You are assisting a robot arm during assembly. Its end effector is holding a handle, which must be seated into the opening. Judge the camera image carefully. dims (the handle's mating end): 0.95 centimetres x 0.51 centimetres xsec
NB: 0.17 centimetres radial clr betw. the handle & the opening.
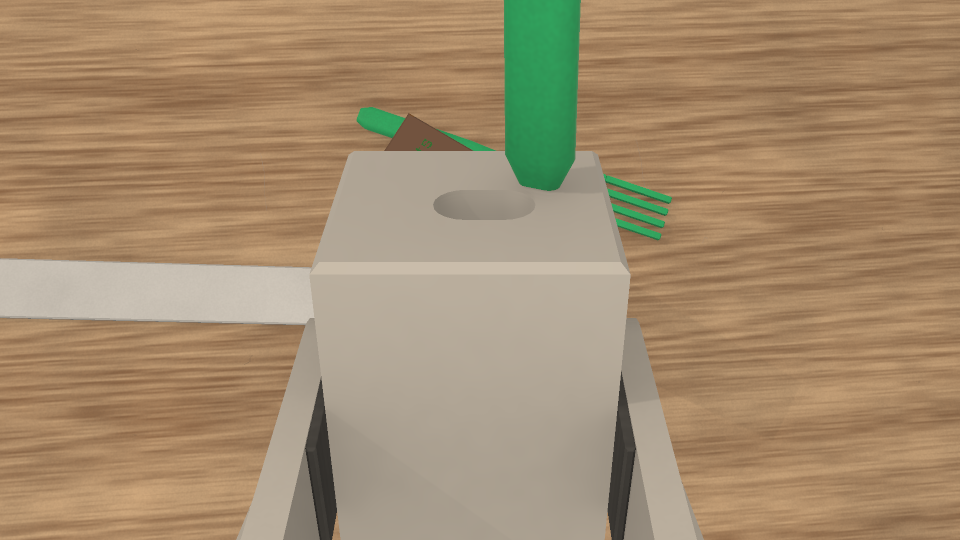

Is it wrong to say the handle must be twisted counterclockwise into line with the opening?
No

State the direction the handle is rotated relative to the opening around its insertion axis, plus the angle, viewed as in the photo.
clockwise, 28°

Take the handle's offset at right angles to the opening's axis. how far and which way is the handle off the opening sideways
7 mm right

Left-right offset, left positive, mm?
-7 mm

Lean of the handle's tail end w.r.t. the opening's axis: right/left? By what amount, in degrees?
left, 1 degree

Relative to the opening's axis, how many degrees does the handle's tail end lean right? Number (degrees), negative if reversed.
-1

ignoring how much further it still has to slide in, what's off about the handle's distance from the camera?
it's too far
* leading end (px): (539, 184)
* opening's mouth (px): (484, 204)
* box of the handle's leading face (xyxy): [518, 177, 560, 190]
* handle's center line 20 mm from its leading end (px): (541, 32)
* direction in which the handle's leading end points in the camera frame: [0.02, 0.86, 0.51]

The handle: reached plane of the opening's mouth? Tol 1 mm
yes
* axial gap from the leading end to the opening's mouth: 0 mm
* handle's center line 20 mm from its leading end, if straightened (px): (544, 32)
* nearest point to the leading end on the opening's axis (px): (484, 202)
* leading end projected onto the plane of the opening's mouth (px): (539, 185)
